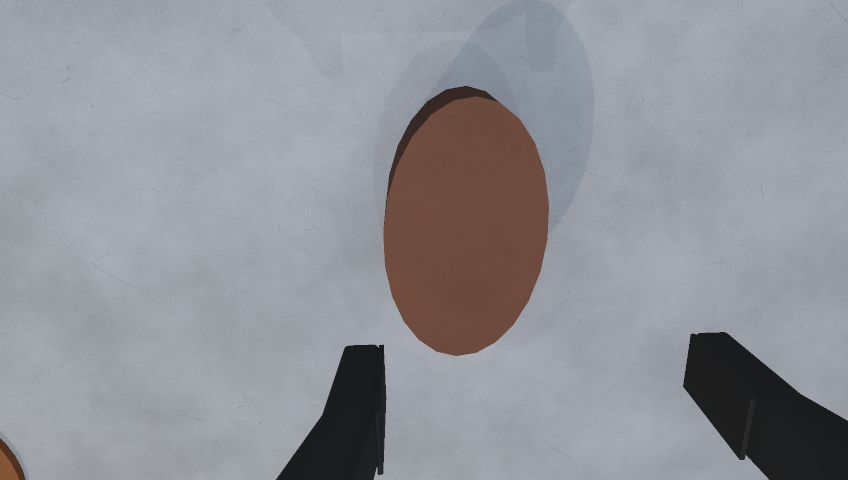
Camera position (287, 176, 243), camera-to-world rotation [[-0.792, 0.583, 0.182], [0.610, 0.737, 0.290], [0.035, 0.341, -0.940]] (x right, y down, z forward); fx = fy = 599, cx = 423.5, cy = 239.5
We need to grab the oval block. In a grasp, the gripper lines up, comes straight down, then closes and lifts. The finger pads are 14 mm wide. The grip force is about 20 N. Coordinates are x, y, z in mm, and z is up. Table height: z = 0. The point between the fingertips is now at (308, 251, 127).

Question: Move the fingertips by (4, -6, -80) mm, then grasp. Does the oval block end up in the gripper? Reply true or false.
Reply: false

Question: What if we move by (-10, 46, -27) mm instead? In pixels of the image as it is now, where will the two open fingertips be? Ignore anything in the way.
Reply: (516, 409) and (751, 400)

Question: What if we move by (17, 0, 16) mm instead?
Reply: (317, 460) and (648, 446)

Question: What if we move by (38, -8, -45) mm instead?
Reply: (274, 339) and (499, 331)
